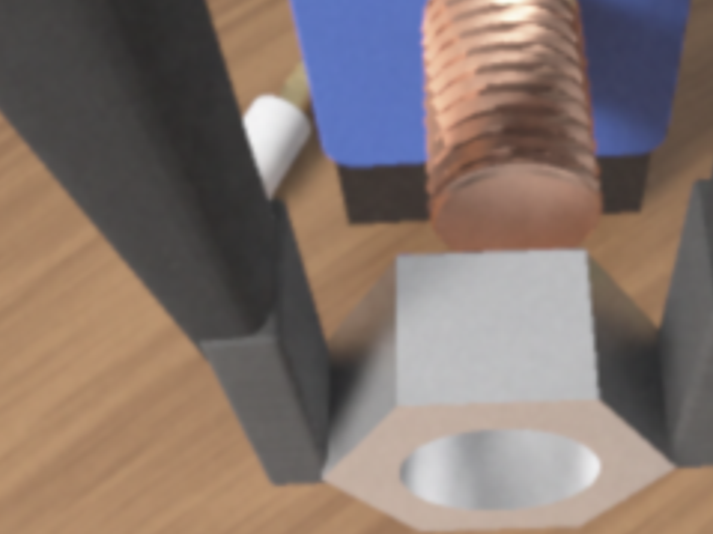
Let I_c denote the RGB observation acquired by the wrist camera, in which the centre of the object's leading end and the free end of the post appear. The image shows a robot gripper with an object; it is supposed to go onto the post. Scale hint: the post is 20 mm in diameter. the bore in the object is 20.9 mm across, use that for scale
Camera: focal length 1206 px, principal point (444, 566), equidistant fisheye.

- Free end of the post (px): (516, 221)
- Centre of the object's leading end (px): (493, 332)
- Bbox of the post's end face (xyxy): [435, 174, 596, 263]
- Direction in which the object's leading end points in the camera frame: [-0.02, -0.94, 0.33]
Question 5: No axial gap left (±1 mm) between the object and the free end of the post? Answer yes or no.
No
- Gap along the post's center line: 12.2 mm
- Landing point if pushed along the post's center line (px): (488, 238)
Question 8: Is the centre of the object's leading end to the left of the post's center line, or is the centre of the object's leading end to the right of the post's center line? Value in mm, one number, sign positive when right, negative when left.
-3.3
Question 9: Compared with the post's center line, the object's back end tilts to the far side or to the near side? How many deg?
2 degrees to the near side
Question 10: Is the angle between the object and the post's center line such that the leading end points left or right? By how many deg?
1 degree right
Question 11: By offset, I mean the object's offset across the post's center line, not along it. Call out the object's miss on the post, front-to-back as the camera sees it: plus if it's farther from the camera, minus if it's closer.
+3.3 mm
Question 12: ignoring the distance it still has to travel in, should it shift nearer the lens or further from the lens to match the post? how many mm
nearer the lens, 3.3 mm
